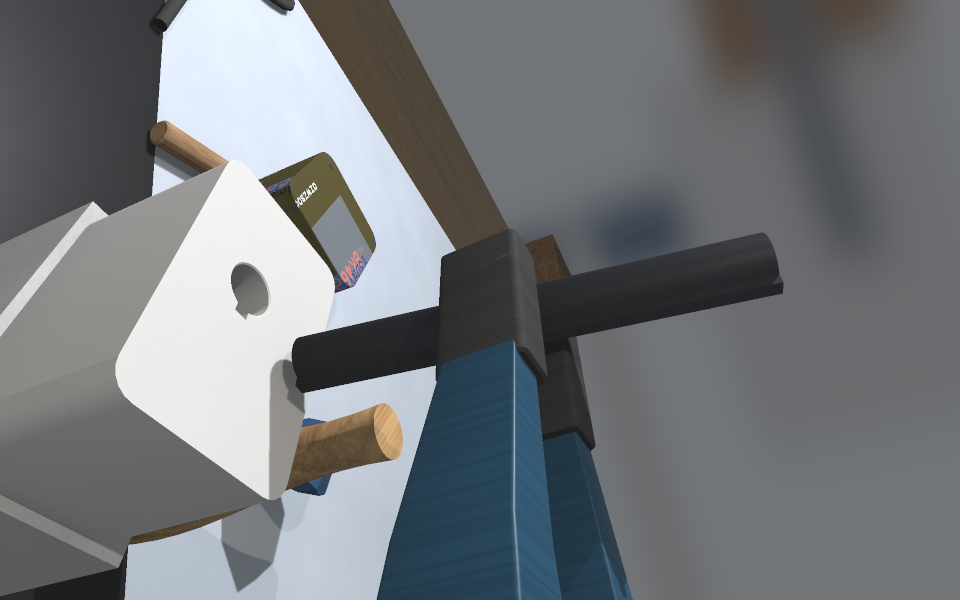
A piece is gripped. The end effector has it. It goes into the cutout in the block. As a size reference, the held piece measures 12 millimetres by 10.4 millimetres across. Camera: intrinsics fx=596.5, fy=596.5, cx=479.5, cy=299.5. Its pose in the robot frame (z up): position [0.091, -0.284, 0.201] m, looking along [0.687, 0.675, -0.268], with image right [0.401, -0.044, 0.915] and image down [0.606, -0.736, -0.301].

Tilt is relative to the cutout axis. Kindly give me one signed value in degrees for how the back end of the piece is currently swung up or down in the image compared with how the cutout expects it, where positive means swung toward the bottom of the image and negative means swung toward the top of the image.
+6°
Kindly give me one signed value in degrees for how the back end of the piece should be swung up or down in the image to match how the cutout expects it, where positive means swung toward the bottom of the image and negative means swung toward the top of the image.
-6°
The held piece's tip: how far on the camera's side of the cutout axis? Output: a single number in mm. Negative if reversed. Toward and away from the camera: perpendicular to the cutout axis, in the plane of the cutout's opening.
-2.4
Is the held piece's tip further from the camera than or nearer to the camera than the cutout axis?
further
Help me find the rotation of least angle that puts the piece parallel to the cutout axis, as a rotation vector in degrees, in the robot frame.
[0, -7, 0]
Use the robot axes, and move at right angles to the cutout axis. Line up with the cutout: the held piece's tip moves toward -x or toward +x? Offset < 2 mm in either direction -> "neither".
-x
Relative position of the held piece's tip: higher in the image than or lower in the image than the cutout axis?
lower
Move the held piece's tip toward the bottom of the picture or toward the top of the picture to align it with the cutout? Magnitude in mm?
up, 17.1 mm
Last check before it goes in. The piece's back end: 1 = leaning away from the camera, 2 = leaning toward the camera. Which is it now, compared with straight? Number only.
1
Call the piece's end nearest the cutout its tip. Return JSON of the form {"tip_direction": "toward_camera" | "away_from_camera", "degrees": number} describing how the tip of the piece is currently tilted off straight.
{"tip_direction": "toward_camera", "degrees": 5}
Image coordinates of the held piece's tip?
[305, 362]
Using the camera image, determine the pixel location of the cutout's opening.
[251, 289]
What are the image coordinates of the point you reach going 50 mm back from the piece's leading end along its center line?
[549, 309]
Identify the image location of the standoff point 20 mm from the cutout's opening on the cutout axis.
[338, 256]
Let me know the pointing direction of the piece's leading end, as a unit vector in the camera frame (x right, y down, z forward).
[-0.96, 0.22, 0.18]
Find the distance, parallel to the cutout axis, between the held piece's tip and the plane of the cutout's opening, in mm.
4.0 mm
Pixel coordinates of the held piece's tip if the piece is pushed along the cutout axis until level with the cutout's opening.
[289, 367]
